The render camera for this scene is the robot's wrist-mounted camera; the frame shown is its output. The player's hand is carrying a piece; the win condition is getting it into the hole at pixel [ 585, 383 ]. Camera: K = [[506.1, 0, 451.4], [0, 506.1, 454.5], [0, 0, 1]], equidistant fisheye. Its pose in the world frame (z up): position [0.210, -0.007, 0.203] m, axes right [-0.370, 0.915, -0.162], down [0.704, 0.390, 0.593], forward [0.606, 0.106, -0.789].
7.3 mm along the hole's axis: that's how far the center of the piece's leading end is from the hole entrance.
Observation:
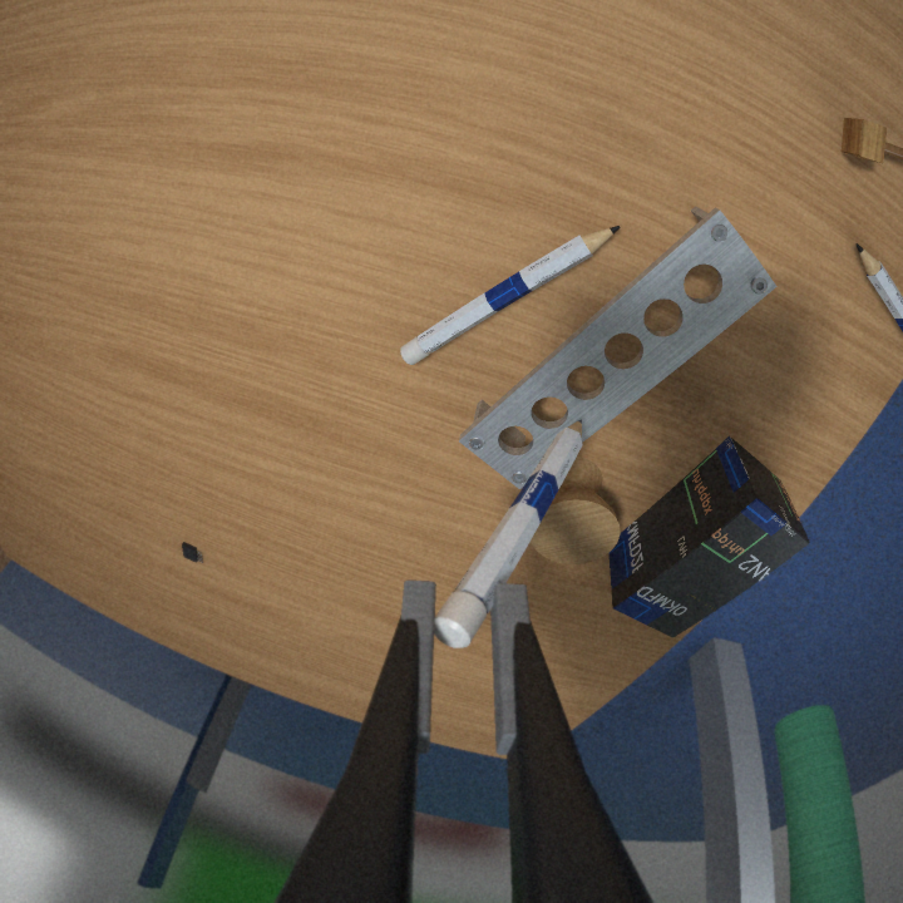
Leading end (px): (580, 420)
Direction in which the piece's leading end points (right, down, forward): [0.46, -0.50, 0.74]
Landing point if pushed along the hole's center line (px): (579, 410)
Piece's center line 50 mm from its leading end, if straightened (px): (587, 510)

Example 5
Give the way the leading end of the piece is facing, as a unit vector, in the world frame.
[-0.08, 0.31, -0.95]

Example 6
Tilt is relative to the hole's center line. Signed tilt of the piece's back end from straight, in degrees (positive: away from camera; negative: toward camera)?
-7°

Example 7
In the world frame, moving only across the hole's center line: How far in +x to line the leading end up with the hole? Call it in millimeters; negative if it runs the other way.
-11.6

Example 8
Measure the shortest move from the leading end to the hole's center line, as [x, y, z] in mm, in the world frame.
[-11.6, -4.0, 0.0]

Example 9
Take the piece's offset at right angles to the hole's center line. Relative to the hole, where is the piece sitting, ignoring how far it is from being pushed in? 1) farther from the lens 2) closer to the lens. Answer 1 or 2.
1

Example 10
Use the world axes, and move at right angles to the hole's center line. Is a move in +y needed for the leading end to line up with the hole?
No

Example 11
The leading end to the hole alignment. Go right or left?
Right

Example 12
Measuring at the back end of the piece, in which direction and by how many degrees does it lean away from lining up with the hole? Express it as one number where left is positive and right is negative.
+17°

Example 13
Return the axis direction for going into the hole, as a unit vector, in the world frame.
[0.00, 0.00, -1.00]
